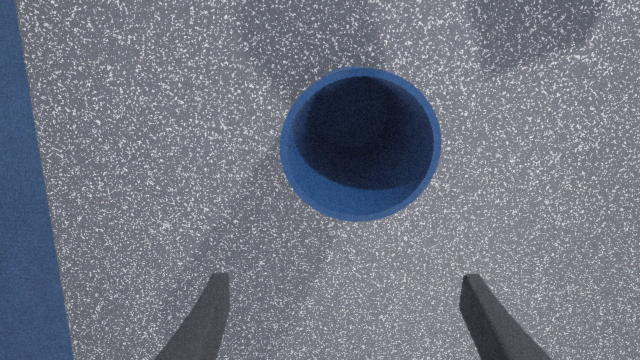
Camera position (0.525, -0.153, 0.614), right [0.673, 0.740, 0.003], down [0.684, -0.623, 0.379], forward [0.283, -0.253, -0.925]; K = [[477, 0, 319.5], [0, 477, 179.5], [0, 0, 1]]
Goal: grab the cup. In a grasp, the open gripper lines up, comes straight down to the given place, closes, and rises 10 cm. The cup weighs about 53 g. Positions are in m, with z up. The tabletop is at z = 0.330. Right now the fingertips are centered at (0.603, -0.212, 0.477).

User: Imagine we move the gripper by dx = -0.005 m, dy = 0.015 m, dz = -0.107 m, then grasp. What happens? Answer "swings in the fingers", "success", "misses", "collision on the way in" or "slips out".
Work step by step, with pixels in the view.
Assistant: Open fingertips: (276, 150) and (423, 151)
Their height above the table: 0.041 m
Way in: clear.
The fingers overlap it by 0.034 m from their tips.
Width at the pads: 0.071 m
Once gripped, the pads press on it about 10° from head-on.
Weight: about 53 g
Center of mass: (354, 125), 0.013 m horizontally from the middle of where it's gripped
The pads can hold that.
Answer: success

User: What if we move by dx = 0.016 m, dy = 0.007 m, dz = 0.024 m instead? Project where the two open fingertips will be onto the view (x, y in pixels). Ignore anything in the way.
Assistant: (269, 357) and (532, 358)

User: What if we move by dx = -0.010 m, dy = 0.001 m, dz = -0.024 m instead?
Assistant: (223, 234) and (430, 235)

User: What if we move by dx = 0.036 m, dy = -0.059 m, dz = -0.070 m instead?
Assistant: (225, 316) and (374, 316)

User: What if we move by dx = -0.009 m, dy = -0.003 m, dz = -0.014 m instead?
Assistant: (213, 256) and (429, 257)

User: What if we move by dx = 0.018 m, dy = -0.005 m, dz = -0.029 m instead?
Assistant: (265, 282) and (457, 283)

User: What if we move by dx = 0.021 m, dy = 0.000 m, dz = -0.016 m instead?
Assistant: (276, 299) and (481, 300)
